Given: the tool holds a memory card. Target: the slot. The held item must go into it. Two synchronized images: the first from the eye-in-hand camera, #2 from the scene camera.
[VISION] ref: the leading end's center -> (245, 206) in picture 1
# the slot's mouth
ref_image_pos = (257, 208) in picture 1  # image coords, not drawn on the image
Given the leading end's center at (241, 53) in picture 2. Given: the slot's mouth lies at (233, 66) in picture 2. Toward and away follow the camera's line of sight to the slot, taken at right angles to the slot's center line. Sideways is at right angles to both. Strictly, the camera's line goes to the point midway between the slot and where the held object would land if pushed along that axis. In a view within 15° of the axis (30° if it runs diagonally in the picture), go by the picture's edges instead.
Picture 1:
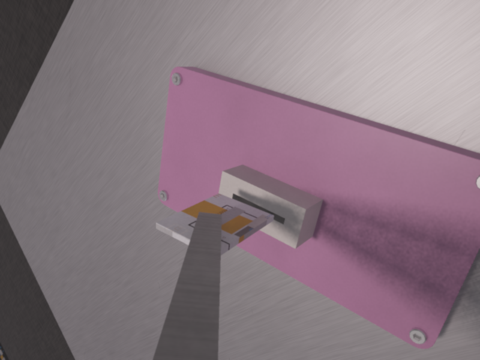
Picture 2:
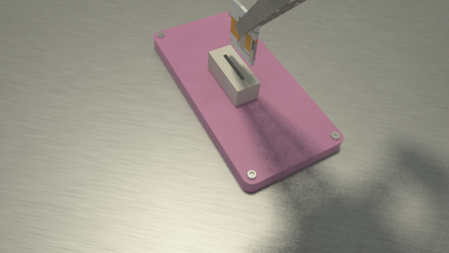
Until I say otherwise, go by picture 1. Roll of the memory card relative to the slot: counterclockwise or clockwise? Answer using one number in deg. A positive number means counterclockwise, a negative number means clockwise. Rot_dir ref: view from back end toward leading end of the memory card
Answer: +4
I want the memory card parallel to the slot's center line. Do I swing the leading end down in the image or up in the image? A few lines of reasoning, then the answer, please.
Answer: Leading end at (245, 206)
30 mm back along its center line: (188, 237)
If it were straight, that would be at (187, 233)
The difference has a component of 4.7 px down in the image
At about 3.34 px/mm, that's 4.7 / 3.34 = 1.4 mm
Its back end leans asin(1.4 / 30) = 3° that way, so its leading end points up in the image
Final answer: down
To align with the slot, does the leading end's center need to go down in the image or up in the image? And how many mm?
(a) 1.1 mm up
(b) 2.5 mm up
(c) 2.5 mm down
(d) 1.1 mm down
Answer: c
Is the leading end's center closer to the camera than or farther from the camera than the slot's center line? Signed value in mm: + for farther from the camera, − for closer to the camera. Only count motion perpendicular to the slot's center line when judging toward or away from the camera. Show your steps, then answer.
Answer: Picture 1: leading end at (245, 206), slot at (257, 208)
Picture 2: leading end at (241, 53), slot at (233, 66)
Let g be the gap along the axis, d the offset away from picture 1's camera, and s the offset downward in picture 1
s ≈ -2.5 mm
In picture 1 it looks 3.6 mm out along the axis: 0.62 g + 0.78 d + 0.01 s = 3.6
In picture 2 it looks 3.9 mm across the axis (right is positive): -0.98 d - 0.2 s = 3.9
Solving: g = 10.2 mm, d = -3.5 mm
Final answer: -3.5
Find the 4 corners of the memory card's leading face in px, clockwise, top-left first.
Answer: (219, 193), (274, 215), (273, 220), (218, 198)
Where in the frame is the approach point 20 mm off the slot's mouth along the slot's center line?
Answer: (224, 224)
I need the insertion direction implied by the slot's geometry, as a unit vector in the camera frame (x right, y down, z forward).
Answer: [0.59, -0.21, 0.78]
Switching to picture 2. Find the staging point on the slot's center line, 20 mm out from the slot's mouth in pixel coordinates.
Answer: (236, 42)
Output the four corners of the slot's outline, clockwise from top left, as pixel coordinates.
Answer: (222, 55), (226, 54), (245, 79), (241, 80)
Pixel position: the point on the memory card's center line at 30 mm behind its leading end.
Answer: (245, 13)
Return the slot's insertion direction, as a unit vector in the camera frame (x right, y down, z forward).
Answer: [-0.06, 0.59, 0.80]
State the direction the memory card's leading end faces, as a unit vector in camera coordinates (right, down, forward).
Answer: [-0.04, 0.56, 0.83]
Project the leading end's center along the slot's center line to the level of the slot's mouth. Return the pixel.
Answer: (240, 65)
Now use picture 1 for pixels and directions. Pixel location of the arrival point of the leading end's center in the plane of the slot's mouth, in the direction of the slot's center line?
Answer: (261, 199)
